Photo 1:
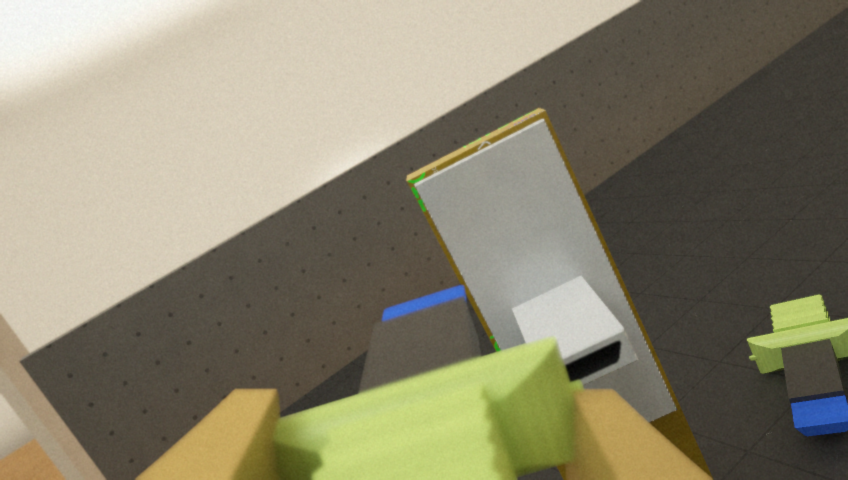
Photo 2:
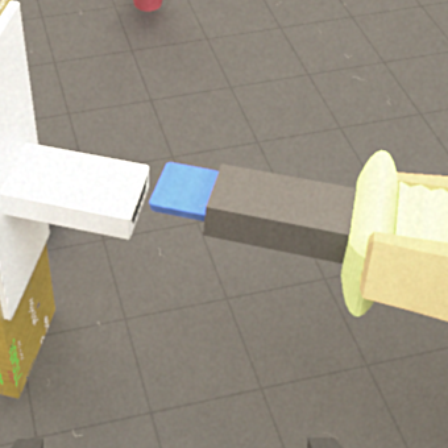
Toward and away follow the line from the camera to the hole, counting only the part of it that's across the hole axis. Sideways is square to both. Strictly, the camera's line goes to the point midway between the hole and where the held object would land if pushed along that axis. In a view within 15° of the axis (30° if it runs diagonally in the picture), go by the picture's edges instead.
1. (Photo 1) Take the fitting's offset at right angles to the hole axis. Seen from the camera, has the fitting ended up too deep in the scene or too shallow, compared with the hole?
Too shallow
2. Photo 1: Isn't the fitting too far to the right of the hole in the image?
No
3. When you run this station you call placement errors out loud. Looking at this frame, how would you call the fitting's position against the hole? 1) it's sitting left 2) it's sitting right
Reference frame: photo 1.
1
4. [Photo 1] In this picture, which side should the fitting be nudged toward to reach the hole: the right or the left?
It should be nudged toward the right.
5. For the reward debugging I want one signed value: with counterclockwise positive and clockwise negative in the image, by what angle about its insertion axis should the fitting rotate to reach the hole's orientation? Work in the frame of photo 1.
9°
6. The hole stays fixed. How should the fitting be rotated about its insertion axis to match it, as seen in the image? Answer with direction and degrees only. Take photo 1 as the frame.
counterclockwise 9 degrees
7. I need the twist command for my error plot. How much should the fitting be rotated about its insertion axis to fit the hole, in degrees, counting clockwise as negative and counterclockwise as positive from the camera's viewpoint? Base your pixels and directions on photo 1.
9°
